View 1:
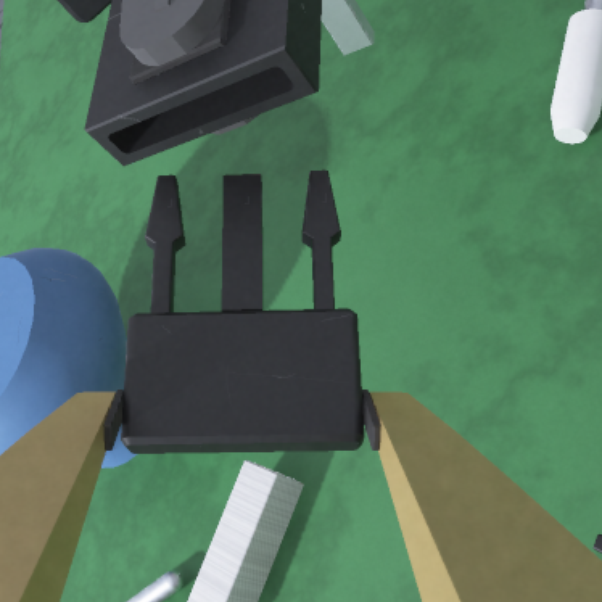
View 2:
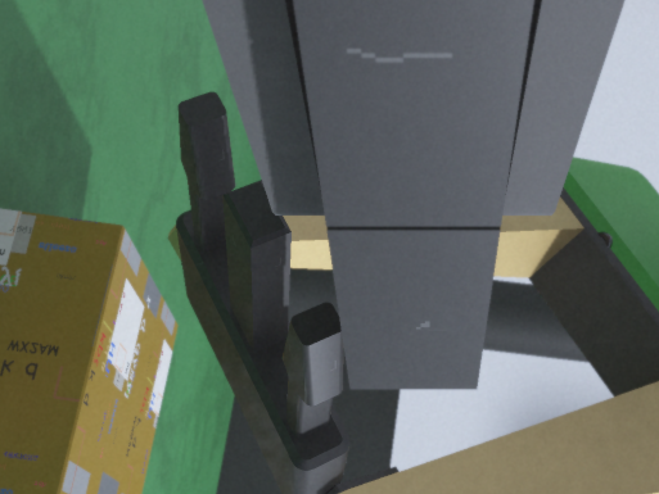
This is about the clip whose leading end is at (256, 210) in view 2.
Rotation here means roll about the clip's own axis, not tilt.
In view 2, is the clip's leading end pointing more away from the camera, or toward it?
Toward
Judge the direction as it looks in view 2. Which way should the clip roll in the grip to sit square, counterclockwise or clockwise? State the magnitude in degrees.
3 degrees counterclockwise
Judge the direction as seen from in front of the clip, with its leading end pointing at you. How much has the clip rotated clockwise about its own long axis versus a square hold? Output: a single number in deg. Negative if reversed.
3
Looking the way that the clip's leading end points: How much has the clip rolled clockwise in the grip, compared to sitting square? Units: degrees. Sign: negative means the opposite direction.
-3
